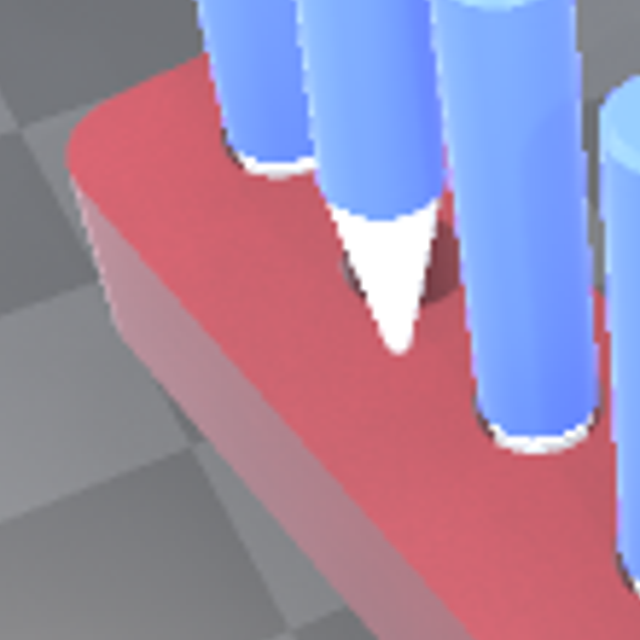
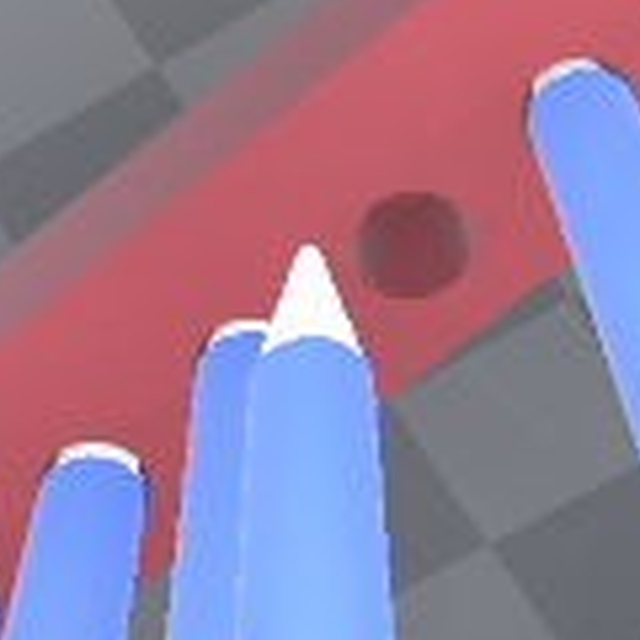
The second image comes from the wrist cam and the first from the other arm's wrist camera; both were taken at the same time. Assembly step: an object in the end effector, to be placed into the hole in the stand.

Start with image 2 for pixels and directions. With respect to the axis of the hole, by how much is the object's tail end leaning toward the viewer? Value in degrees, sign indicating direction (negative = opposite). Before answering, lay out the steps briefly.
Tip at [308, 253]
50 mm back along its center line: [313, 585]
If it were straight, that would be at [313, 562]
The difference has a component of 22.5 px away from the viewer
At about 10.56 px/mm, that's 22.5 / 10.56 = 2.1 mm
Its tail end leans asin(2.1 / 50) = 2° that way, so its tip points toward the viewer
So: -2
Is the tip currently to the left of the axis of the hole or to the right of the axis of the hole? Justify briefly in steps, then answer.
Tip at [308, 253], hole at [412, 245]
Gap along the axis ≈ 0.2 mm
Pushed straight in, it lands at [308, 252]
Its miss has a component of 104.1 px to the left
Scale that way ≈ 9.17 px/mm
Offset = 104.1 / 9.17 = 11.4 mm
So: left
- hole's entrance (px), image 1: [406, 261]
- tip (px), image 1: [398, 343]
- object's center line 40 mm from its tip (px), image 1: [370, 50]
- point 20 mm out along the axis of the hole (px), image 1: [385, 122]
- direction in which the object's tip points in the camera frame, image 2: [-0.10, -0.35, 0.93]
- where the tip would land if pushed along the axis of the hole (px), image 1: [398, 344]
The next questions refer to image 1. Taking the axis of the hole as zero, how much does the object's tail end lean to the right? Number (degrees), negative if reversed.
2
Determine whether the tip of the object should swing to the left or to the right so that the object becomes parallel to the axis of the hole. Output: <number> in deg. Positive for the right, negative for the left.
2
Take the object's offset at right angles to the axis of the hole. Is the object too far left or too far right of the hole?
left
